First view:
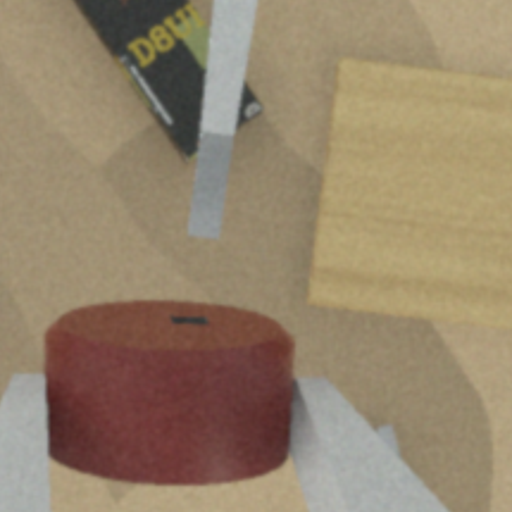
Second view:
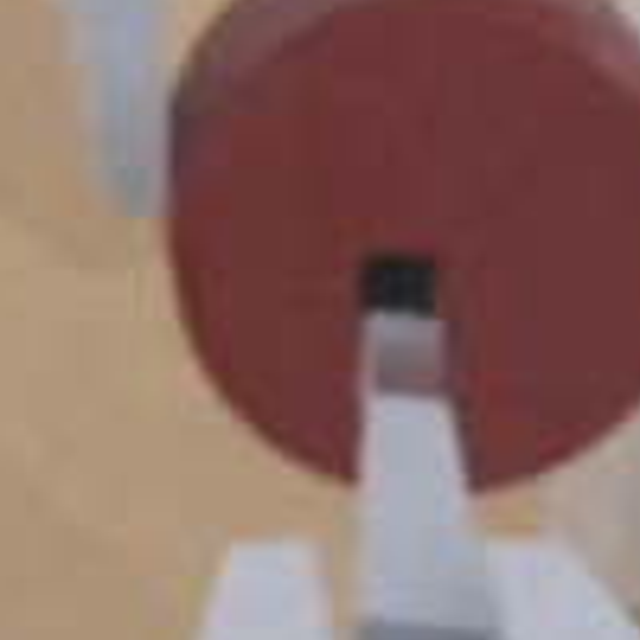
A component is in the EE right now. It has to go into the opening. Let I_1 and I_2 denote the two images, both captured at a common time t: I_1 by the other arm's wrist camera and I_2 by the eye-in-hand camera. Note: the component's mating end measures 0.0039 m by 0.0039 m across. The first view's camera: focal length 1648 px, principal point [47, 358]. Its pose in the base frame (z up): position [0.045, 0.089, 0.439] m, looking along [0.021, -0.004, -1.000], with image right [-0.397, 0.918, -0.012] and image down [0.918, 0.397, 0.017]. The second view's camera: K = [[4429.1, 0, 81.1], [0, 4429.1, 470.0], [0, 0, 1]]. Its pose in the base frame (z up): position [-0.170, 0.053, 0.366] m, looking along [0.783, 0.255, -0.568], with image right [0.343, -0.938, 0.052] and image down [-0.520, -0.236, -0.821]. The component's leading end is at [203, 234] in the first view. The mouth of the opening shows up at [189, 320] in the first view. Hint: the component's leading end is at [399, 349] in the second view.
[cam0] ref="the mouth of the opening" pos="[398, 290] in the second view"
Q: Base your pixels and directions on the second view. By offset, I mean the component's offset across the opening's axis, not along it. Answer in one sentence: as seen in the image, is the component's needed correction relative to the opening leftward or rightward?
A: Its needed correction is rightward.

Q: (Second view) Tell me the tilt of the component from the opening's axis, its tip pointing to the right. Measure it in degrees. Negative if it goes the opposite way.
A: 5

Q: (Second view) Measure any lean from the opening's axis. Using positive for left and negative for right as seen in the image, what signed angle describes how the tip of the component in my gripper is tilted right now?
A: -5°

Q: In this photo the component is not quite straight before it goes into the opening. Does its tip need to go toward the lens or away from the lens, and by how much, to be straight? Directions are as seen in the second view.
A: Toward the lens, 2°

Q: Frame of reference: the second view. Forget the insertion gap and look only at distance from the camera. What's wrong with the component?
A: Too close to the camera.
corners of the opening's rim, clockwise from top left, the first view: [170, 316], [204, 316], [209, 324], [173, 324]
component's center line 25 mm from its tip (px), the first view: [231, 29]
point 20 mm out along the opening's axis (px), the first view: [195, 160]
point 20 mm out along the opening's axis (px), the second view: [441, 416]
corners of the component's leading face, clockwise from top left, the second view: [369, 311], [439, 320], [429, 386], [359, 377]
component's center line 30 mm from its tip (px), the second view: [411, 562]
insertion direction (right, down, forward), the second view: [-0.05, -0.37, 0.93]
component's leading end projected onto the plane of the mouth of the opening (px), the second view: [377, 282]
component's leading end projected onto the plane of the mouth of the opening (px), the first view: [199, 321]
